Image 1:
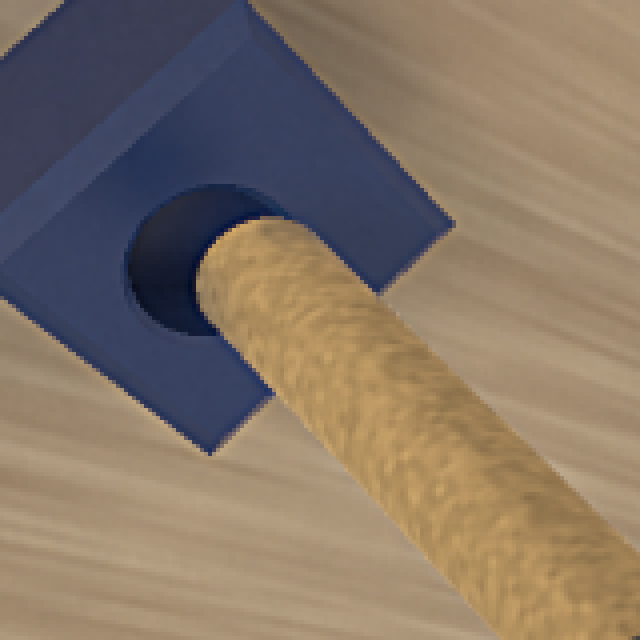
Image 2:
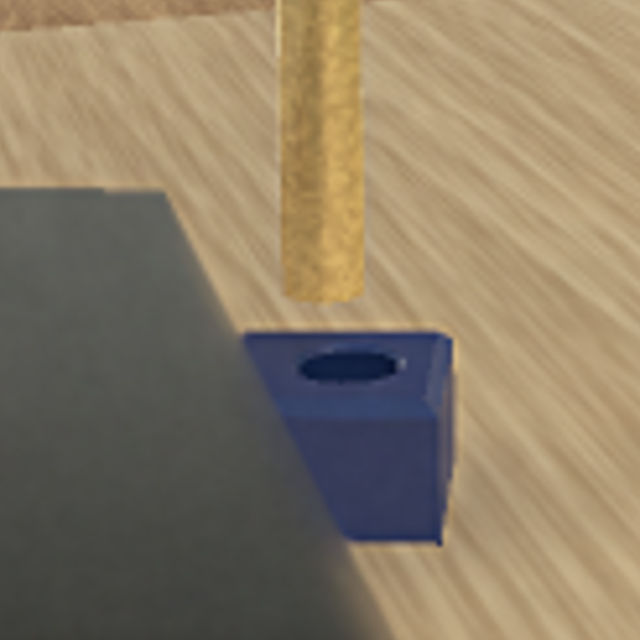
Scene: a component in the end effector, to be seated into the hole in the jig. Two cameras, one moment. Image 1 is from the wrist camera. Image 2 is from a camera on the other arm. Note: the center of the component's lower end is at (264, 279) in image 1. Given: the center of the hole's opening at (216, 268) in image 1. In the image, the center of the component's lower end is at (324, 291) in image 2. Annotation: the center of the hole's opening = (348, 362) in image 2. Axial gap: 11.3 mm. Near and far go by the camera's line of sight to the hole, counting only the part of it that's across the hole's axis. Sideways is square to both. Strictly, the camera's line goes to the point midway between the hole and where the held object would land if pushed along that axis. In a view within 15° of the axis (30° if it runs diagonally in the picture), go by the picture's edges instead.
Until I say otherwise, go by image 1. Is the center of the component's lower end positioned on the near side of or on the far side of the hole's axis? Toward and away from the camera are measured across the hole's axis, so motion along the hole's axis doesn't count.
near side
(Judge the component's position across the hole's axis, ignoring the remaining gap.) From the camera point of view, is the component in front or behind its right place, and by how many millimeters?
In front, 3.9 mm
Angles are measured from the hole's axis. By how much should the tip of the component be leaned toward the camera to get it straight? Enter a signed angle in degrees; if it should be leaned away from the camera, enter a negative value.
-2°
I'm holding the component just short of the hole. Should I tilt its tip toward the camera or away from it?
Away from the camera.
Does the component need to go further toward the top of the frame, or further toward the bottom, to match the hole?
Further toward the bottom
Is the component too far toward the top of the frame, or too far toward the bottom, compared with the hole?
Too far toward the top
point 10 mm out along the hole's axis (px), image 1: (268, 320)
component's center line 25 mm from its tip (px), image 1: (417, 438)
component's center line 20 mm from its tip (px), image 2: (321, 137)
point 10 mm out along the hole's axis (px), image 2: (345, 290)
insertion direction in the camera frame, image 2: [0.03, 0.91, 0.40]
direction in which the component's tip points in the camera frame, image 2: [0.01, 0.93, 0.37]
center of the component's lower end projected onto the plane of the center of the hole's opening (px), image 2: (327, 373)
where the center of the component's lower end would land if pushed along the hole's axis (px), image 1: (204, 220)
